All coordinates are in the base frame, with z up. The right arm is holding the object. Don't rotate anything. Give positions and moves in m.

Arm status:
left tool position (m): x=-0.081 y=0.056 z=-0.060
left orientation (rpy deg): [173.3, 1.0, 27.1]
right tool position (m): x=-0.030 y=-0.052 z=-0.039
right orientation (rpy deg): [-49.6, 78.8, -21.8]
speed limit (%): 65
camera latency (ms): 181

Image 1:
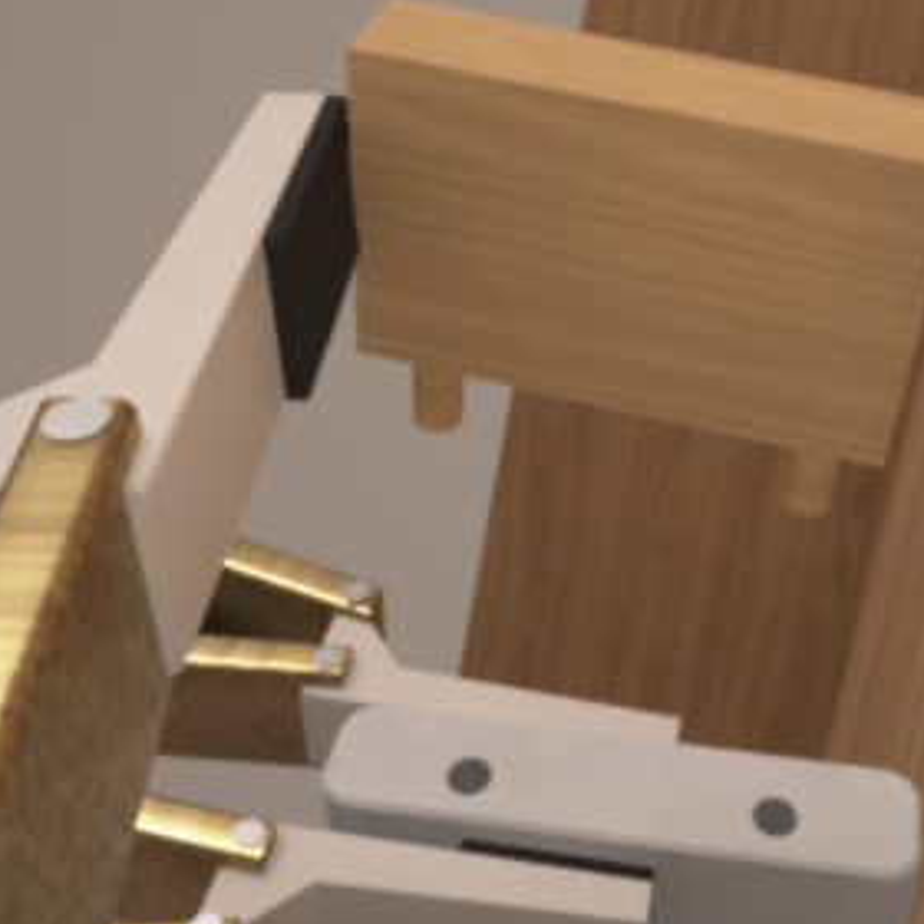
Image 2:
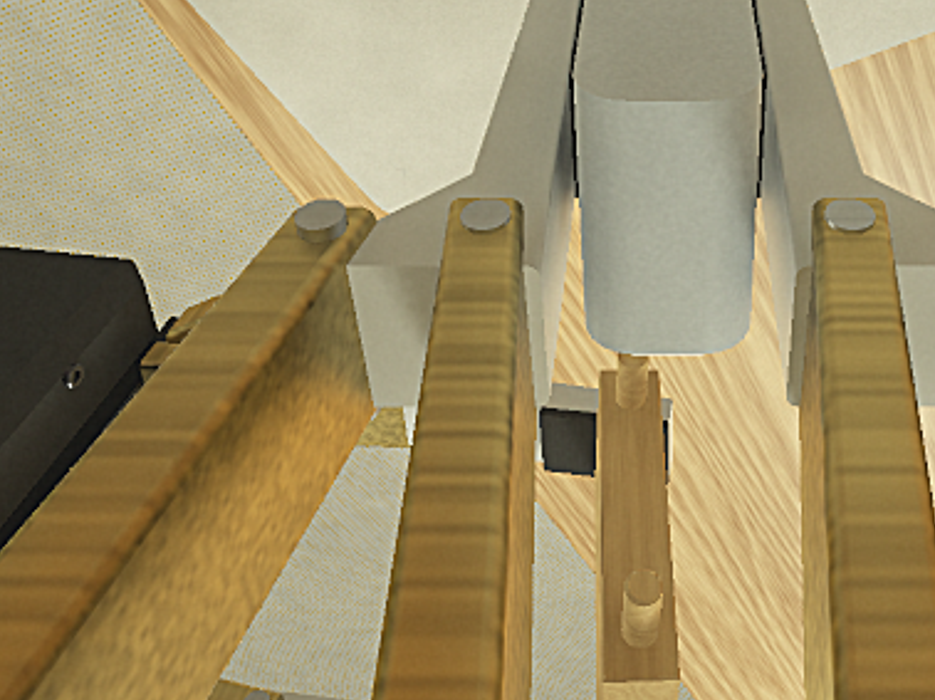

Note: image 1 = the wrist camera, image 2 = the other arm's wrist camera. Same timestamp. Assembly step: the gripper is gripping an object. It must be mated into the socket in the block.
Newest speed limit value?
65%
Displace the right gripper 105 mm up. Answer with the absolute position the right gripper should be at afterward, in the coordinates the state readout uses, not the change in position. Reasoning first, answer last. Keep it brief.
Now at x=-0.030 y=-0.052 z=-0.039
Move by x=0.000 y=0.000 z=0.105
x: -0.030 + 0.000 = -0.030
y: -0.052 + 0.000 = -0.052
z: -0.039 + 0.105 = 0.066
Answer: x=-0.030 y=-0.052 z=0.066
